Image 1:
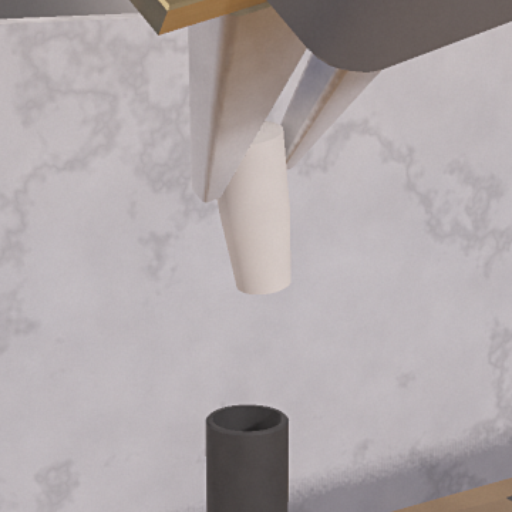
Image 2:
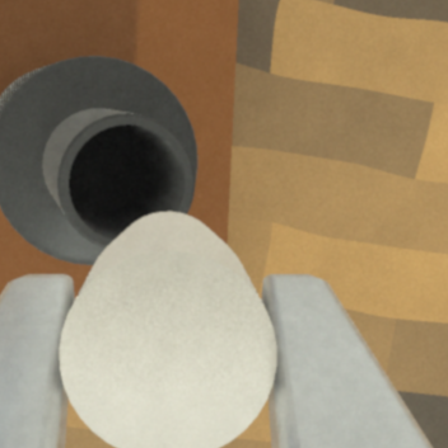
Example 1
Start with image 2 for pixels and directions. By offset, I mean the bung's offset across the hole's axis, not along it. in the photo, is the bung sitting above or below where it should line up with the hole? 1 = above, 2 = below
2
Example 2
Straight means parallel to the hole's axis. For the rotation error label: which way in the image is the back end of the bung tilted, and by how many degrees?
Left, 10°
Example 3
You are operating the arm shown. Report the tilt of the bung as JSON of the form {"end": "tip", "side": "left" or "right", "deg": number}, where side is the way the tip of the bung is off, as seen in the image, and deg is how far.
{"end": "tip", "side": "right", "deg": 10}
